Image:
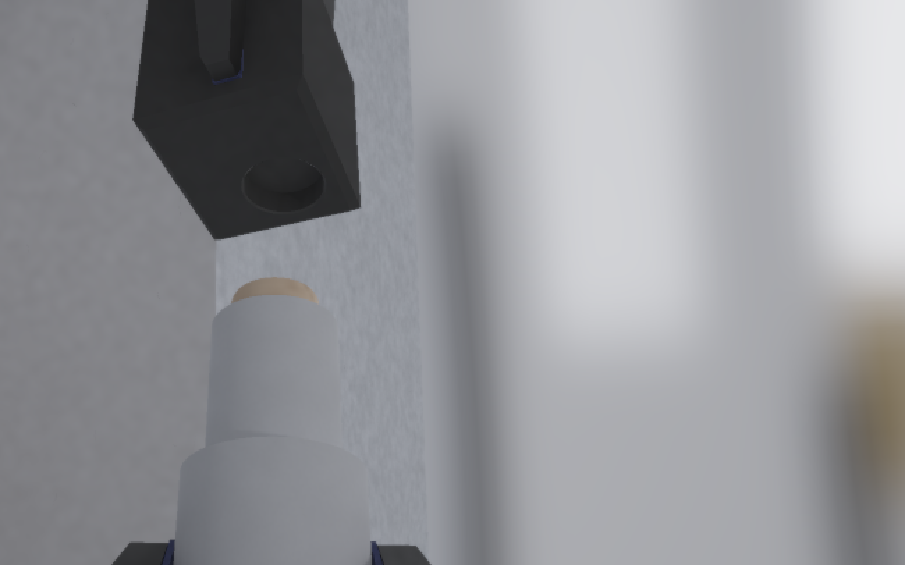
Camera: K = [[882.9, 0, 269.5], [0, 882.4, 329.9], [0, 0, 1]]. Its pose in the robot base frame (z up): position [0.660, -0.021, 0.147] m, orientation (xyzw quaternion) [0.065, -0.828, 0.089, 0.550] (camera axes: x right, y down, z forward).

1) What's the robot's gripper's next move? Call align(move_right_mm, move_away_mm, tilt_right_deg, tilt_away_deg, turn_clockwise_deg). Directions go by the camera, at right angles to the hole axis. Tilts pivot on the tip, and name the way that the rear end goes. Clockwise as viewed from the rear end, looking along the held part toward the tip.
align(1.6, 16.9, 0, 0, 0)
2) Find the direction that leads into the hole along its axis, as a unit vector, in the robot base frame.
[-0.30, -0.94, -0.13]
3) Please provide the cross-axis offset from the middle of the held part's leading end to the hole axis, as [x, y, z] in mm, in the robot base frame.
[-15.4, 5.5, -4.6]
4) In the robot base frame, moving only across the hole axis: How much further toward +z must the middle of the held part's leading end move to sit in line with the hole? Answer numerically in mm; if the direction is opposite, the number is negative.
-4.6
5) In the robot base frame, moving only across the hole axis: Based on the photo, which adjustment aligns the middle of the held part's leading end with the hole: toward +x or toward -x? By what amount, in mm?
15.4 mm -x
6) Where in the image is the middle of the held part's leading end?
[275, 301]
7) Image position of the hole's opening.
[283, 187]
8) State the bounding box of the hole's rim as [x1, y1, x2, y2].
[243, 159, 324, 212]
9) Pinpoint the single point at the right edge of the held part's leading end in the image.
[316, 301]
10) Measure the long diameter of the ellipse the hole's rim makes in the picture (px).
81
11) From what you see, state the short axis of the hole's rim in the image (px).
54
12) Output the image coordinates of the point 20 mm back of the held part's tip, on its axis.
[274, 402]
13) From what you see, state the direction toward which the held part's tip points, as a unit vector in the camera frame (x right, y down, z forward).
[0.01, -0.85, 0.53]
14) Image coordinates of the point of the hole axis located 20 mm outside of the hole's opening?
[283, 261]
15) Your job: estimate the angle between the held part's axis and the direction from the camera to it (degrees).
56
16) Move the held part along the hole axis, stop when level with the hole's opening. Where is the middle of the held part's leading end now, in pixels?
[276, 131]
